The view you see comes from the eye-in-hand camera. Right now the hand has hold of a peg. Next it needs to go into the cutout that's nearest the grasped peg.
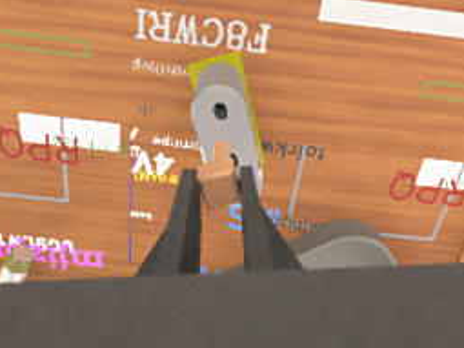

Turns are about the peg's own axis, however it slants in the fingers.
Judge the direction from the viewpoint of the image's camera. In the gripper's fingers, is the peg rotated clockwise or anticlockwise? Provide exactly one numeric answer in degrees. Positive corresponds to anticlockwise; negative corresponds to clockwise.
11
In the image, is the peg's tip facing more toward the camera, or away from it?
Away
